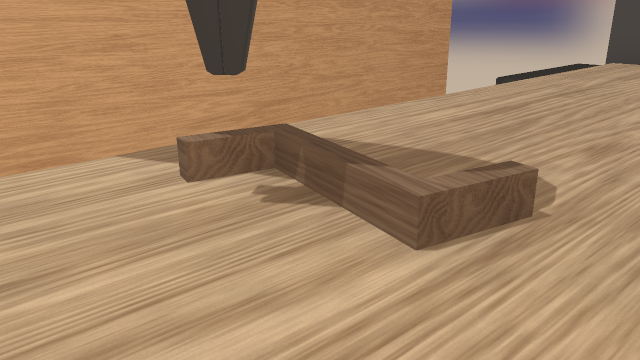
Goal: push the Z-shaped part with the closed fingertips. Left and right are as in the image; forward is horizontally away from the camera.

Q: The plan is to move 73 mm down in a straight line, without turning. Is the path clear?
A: No
